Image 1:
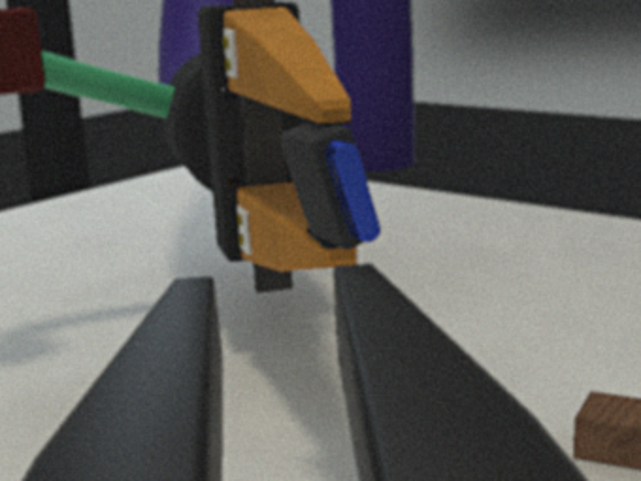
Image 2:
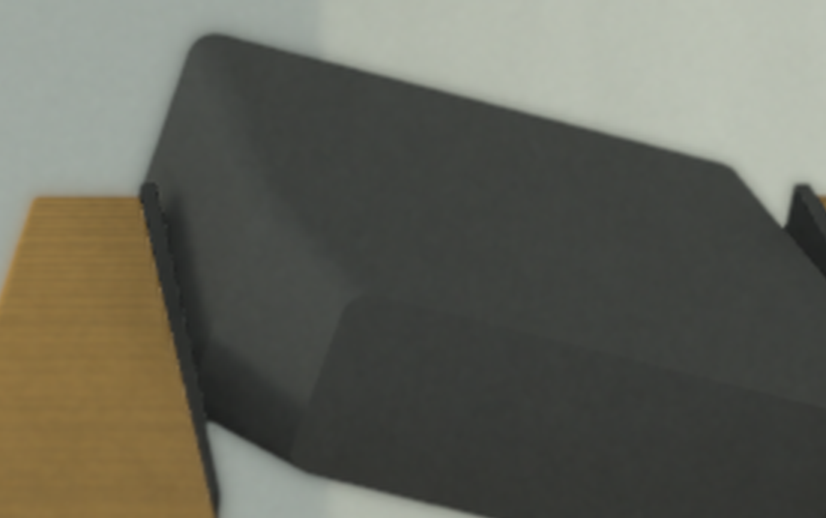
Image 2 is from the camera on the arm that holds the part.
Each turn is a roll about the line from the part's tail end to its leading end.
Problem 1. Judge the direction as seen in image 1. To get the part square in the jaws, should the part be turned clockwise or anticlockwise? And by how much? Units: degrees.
clockwise, 15 degrees
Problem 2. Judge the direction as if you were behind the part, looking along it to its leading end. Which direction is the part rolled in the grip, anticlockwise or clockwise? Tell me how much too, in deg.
clockwise, 15 degrees
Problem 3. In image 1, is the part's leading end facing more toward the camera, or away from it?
toward
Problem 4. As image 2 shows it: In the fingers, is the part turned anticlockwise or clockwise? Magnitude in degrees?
clockwise, 15 degrees
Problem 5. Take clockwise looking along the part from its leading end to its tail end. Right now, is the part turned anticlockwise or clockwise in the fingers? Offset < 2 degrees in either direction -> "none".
anticlockwise
